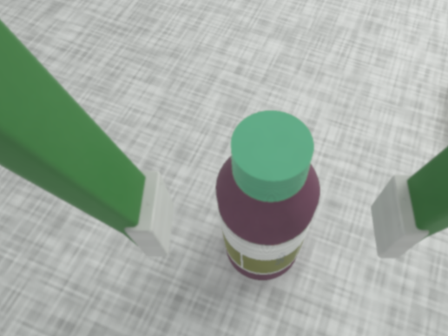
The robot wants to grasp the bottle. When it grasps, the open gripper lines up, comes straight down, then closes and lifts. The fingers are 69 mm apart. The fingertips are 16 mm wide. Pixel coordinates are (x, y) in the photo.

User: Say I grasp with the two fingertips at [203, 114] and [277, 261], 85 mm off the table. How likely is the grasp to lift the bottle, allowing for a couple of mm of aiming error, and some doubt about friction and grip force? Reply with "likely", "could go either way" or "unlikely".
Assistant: could go either way
